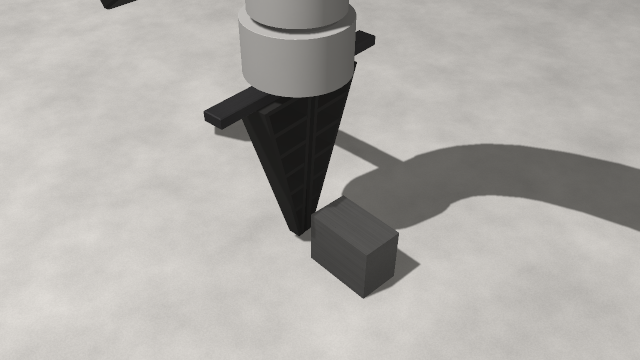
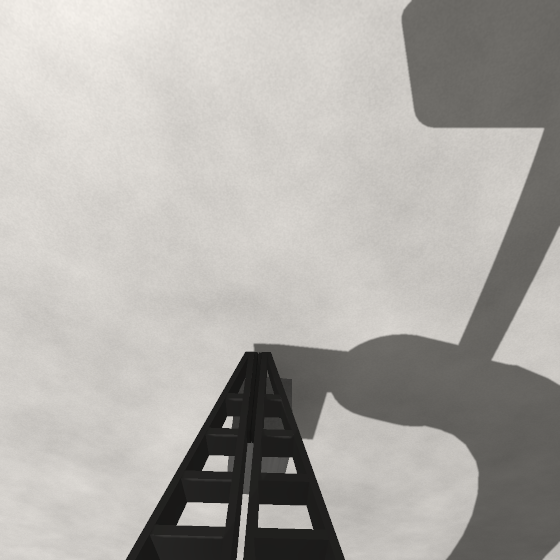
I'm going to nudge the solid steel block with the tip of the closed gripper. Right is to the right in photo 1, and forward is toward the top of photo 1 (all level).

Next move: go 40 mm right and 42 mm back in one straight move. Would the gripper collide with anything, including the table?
Yes.
